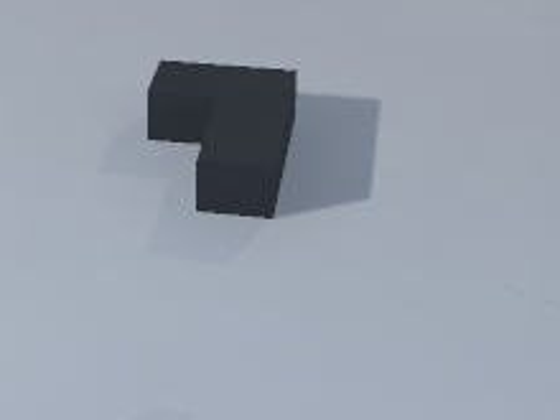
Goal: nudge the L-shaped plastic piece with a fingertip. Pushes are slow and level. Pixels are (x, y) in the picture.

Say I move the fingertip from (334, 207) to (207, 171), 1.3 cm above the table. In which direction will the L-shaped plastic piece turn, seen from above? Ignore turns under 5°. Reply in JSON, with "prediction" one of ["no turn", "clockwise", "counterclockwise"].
{"prediction": "clockwise"}
